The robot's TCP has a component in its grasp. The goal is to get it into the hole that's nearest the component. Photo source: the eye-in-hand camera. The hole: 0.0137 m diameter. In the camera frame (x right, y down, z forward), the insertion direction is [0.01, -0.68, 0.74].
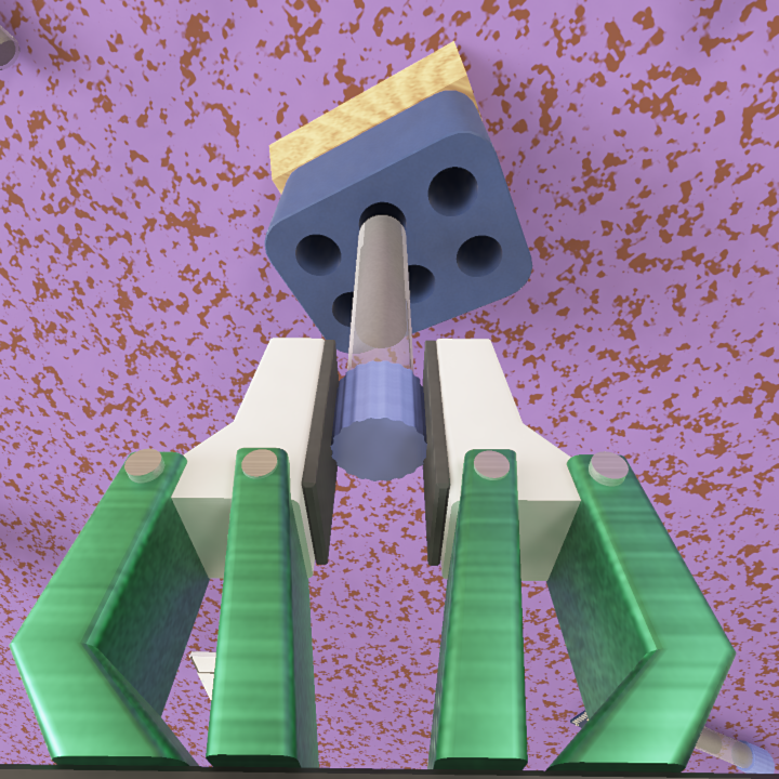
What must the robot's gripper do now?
It's lined up and straight, so guide it straight in.
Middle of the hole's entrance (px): (382, 225)
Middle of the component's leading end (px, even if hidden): (382, 236)
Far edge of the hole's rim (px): (382, 247)
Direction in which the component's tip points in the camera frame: [0.00, -0.68, 0.73]
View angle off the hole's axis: 24.8°
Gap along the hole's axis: 6.9 mm
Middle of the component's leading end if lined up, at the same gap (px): (382, 236)
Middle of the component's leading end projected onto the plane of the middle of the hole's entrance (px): (382, 225)
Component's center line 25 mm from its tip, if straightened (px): (381, 283)
